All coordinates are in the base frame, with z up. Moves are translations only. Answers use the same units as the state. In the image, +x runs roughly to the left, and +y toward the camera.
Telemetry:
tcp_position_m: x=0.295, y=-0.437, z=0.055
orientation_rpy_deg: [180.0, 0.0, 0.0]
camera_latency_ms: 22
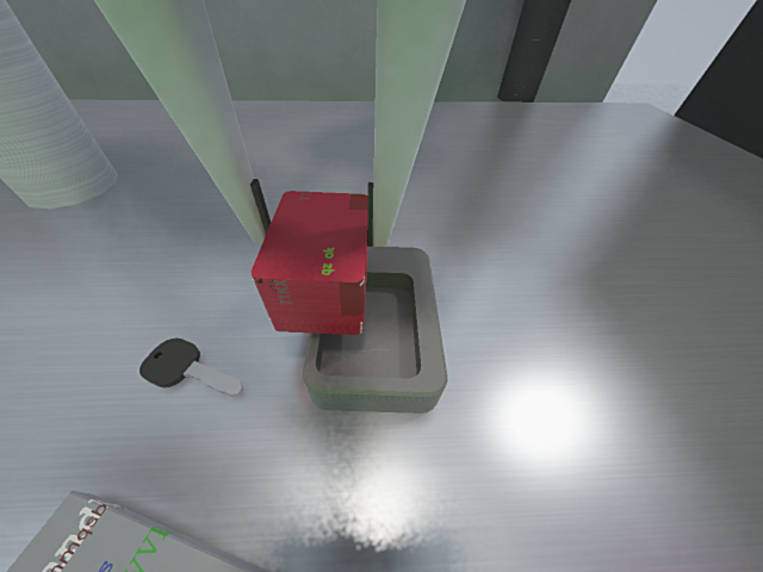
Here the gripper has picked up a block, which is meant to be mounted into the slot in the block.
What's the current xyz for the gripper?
x=0.295, y=-0.437, z=0.055

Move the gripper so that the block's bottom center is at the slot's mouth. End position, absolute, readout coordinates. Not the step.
x=0.272, y=-0.422, z=0.049
